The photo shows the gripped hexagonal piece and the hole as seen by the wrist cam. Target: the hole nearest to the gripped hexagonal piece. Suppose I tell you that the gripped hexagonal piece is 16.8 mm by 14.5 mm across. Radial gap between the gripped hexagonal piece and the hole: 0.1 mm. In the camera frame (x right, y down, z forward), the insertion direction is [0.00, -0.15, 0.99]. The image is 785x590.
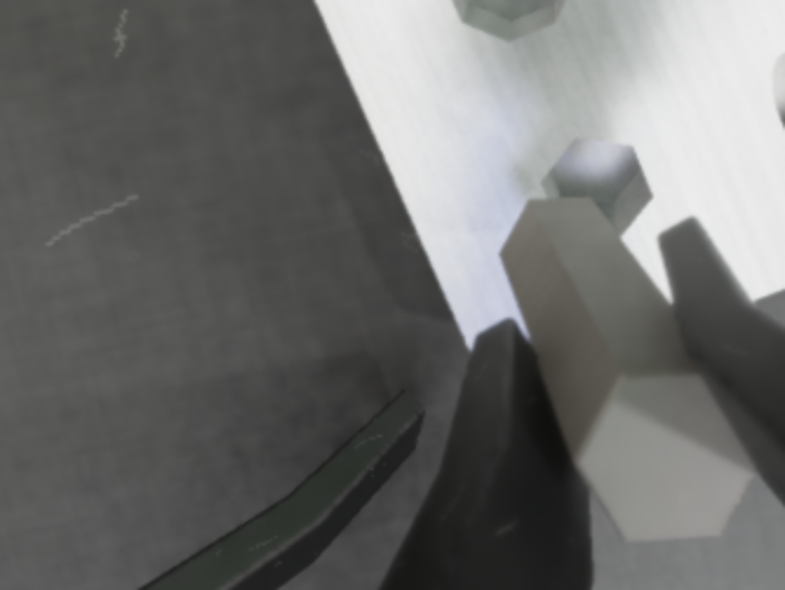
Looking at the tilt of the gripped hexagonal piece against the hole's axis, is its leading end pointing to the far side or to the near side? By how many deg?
far side, 5°
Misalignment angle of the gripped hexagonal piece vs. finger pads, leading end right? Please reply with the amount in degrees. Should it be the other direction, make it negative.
-9
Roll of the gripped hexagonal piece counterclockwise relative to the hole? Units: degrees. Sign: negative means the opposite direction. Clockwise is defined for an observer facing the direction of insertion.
8
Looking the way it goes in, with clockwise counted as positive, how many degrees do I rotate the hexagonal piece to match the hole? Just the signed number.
+8
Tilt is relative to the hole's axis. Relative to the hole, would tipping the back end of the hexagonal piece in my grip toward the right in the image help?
No
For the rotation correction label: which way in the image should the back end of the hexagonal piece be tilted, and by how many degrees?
Left, 8°
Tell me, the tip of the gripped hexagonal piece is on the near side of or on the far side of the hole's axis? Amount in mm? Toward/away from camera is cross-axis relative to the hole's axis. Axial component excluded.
far side, 3 mm
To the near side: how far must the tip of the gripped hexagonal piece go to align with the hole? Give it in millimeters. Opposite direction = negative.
3
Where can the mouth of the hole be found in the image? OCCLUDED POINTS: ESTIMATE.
(597, 189)
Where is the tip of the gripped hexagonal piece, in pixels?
(559, 250)
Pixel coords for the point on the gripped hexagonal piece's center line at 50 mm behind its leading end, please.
(631, 381)
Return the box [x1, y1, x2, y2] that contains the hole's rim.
[543, 138, 651, 239]
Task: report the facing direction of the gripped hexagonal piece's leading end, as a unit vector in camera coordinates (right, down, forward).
[-0.13, -0.06, 0.99]
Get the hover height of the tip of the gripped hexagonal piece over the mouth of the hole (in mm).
17 mm
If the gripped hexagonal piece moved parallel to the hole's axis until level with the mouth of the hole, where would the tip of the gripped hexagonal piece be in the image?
(558, 210)
